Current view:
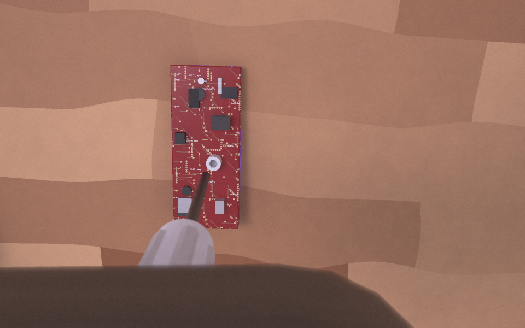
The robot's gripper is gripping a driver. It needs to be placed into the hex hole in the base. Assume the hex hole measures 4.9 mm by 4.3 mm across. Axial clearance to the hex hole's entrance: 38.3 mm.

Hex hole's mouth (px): (213, 163)
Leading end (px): (205, 175)
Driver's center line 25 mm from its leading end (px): (201, 189)
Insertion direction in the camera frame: [0.01, -0.23, 0.97]
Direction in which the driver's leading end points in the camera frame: [-0.05, -0.21, 0.98]
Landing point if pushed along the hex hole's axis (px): (214, 157)
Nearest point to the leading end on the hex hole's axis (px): (204, 182)

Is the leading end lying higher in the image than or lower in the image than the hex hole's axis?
Higher

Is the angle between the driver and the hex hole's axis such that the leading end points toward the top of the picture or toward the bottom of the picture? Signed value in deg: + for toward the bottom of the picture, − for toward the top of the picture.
1

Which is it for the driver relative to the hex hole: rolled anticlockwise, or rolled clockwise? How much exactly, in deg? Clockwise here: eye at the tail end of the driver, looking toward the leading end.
Unclear from this view: somewhere between 13° clockwise and 19° anticlockwise. A closer look or another angle would help.
